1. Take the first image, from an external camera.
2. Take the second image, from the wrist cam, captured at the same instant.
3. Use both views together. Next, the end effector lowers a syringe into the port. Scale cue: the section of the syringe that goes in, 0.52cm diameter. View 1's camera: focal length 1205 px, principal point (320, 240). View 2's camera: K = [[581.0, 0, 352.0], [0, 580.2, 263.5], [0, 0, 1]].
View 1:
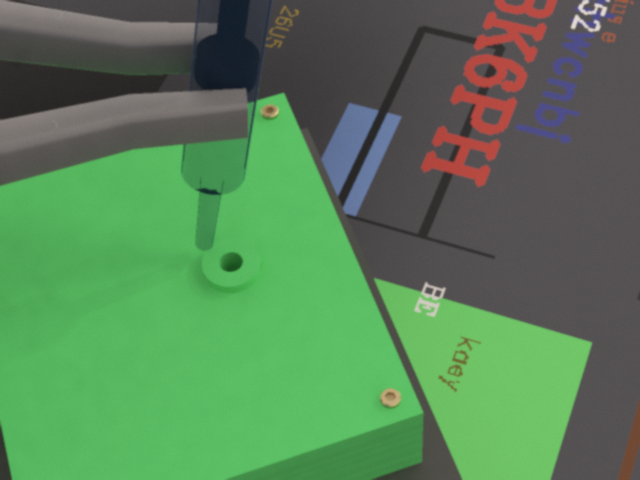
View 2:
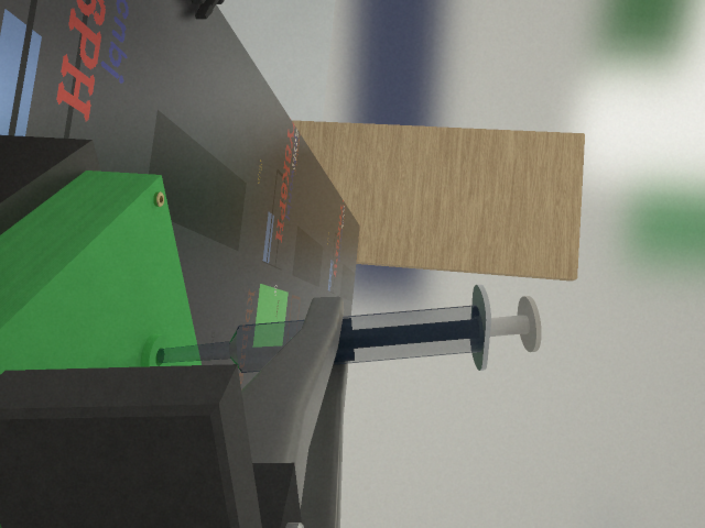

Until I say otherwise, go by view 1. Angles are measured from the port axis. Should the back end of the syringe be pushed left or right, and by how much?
Left, 13°

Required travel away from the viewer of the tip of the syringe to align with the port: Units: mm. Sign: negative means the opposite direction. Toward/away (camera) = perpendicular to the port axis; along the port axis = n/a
-5

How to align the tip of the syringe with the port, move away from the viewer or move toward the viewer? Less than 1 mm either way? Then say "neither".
Toward

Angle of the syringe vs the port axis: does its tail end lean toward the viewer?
No
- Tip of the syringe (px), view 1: (204, 244)
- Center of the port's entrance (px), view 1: (231, 262)
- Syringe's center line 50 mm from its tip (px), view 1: (224, 83)
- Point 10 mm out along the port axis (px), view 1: (225, 237)
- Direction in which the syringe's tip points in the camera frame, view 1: [-0.15, 0.66, 0.74]
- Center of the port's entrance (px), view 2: (160, 357)
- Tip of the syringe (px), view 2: (159, 356)
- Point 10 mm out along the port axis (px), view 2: (190, 360)
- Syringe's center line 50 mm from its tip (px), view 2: (327, 341)
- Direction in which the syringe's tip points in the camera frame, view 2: [-1.00, 0.08, -0.03]
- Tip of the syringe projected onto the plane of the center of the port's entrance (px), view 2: (149, 355)
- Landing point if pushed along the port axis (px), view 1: (205, 251)

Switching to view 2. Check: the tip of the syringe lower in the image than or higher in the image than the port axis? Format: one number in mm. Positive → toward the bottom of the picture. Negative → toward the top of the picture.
0
